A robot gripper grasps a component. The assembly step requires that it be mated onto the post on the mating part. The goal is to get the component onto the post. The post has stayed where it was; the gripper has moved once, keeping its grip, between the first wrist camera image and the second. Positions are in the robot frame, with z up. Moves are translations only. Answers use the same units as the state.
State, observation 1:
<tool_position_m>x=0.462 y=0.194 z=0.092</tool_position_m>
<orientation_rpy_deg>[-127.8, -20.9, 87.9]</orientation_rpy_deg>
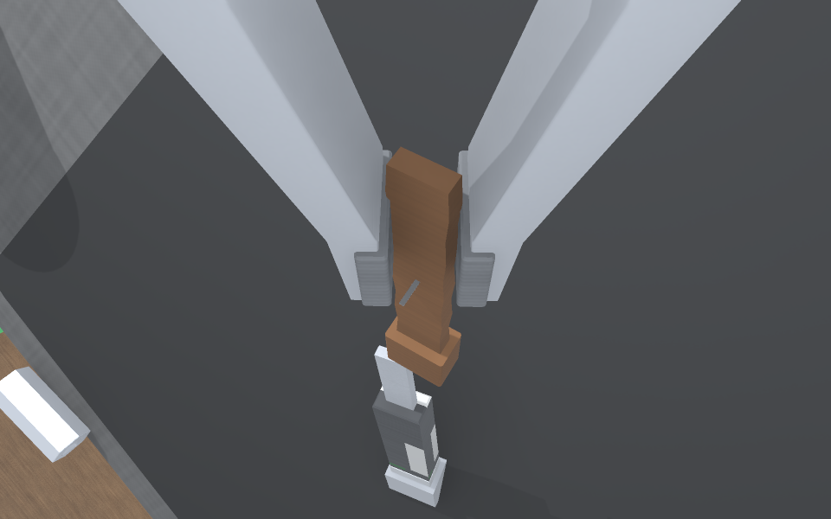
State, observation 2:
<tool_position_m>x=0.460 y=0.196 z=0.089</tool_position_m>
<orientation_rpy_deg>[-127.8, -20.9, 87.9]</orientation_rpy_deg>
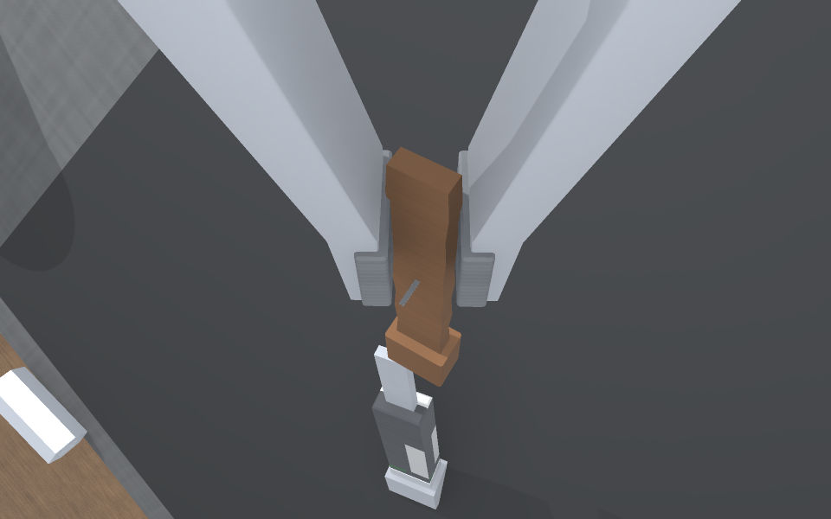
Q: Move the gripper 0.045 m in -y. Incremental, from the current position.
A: x=0.000 y=-0.045 z=0.000
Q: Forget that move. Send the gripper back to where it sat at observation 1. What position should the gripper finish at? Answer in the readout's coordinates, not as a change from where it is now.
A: x=0.462 y=0.194 z=0.092
